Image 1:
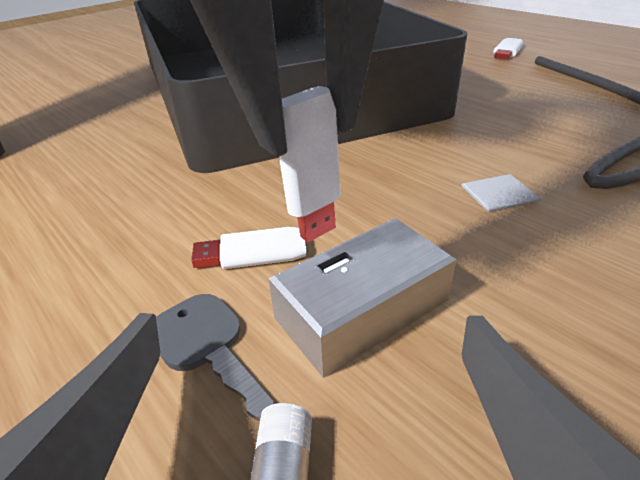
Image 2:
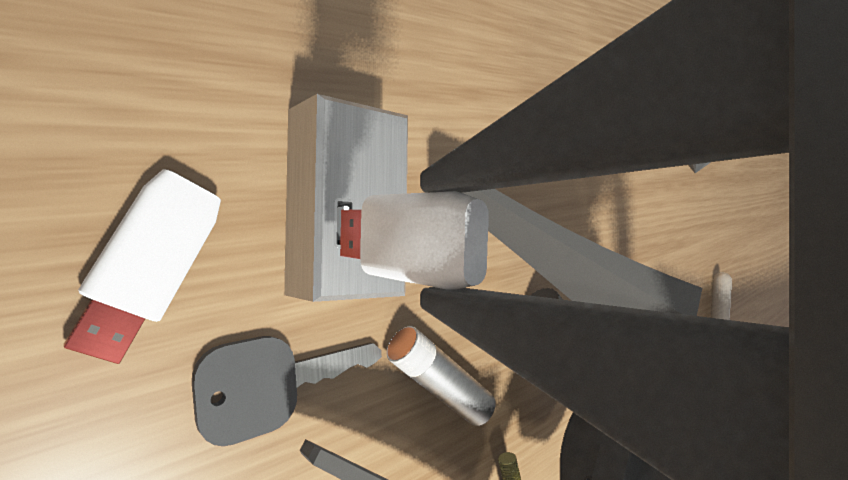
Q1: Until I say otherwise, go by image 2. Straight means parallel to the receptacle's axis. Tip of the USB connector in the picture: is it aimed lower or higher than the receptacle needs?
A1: higher
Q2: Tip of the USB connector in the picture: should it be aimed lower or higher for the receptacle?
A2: lower
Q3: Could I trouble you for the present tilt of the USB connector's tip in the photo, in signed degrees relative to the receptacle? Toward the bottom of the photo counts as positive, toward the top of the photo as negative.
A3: -3°
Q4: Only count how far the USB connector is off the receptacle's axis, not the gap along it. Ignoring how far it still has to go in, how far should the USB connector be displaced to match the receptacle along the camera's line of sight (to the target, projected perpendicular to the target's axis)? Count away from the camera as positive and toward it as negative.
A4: +5.3 mm
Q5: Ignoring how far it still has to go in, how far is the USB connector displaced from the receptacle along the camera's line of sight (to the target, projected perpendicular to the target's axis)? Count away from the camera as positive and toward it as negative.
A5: -5.3 mm
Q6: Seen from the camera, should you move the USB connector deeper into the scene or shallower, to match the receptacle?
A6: Deeper
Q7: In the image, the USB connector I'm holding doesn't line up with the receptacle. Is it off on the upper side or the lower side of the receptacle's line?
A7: lower
